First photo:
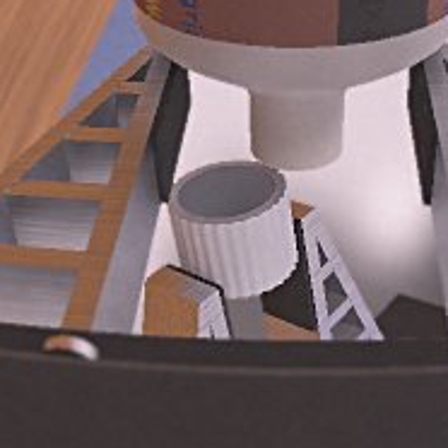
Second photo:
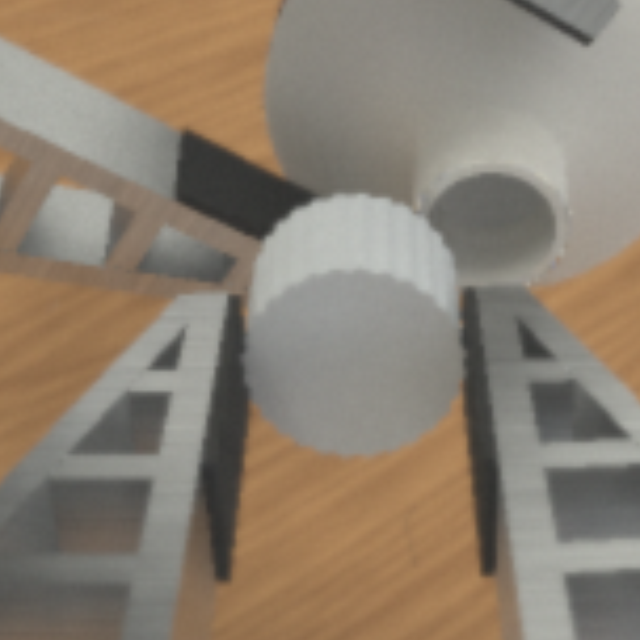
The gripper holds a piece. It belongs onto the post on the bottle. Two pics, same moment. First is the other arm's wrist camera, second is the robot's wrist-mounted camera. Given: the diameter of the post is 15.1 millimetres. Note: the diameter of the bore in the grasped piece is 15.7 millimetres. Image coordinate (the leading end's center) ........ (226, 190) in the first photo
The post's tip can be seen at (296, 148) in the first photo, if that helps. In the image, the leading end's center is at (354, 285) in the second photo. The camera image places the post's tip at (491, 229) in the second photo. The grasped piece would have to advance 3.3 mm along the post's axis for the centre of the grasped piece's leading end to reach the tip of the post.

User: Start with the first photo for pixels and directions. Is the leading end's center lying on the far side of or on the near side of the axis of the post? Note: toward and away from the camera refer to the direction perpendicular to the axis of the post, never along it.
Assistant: near side
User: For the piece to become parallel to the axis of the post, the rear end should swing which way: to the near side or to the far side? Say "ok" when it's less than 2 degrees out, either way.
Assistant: ok
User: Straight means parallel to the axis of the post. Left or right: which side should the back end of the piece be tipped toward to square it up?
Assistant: Left
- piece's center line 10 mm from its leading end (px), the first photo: (235, 241)
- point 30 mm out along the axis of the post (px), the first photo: (297, 289)
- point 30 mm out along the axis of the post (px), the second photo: (497, 435)
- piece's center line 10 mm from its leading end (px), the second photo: (353, 340)
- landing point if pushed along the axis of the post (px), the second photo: (356, 266)
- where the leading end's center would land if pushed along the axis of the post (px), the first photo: (225, 173)
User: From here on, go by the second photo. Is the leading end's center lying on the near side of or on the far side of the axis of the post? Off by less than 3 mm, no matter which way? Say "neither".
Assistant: far side
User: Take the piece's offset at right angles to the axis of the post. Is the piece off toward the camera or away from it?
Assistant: away
